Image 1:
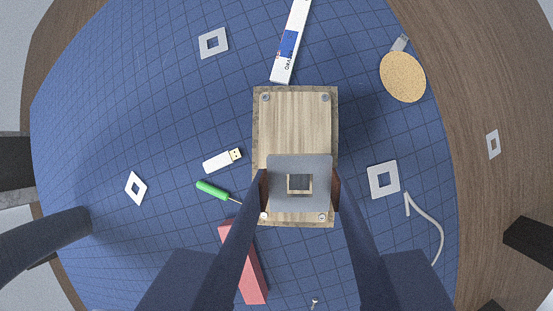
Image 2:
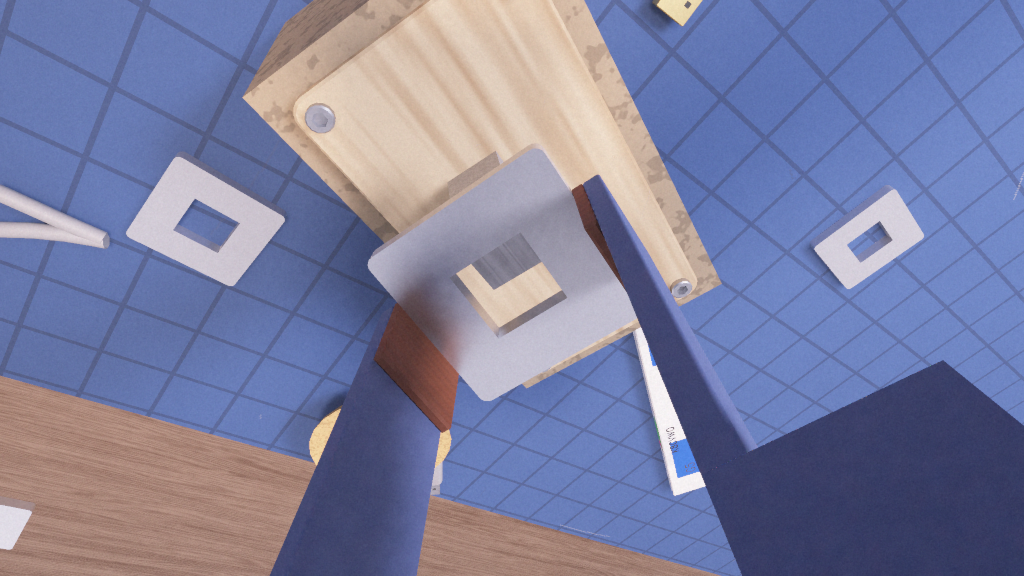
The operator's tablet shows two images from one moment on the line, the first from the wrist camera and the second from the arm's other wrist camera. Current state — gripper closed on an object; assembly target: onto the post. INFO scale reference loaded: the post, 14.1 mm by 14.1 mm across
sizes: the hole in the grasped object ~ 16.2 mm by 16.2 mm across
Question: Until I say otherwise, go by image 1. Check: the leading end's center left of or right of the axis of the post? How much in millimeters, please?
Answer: 0.1 mm right
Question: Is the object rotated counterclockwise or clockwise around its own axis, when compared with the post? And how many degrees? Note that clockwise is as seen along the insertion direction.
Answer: 2° counterclockwise
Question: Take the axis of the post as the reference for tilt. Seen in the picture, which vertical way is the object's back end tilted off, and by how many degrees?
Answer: Down, 16°
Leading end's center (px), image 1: (299, 182)
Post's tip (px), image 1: (299, 180)
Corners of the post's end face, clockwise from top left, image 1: (289, 169), (310, 170), (309, 190), (288, 189)
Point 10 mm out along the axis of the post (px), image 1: (299, 182)
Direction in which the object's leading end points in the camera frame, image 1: [0.10, -0.31, 0.94]
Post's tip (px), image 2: (503, 253)
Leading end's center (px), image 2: (509, 277)
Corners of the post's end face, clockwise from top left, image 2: (457, 247), (514, 212), (548, 257), (493, 290)
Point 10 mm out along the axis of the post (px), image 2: (511, 281)
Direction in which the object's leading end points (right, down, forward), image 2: [0.00, -0.43, 0.90]
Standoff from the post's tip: 8.8 mm
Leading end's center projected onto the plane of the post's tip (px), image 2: (502, 252)
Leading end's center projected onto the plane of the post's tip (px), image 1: (299, 180)
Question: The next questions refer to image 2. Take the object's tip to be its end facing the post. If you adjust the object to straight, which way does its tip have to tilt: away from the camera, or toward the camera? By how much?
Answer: Toward the camera, 14 degrees
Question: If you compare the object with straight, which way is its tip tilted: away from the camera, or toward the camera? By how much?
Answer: Away from the camera, 14 degrees
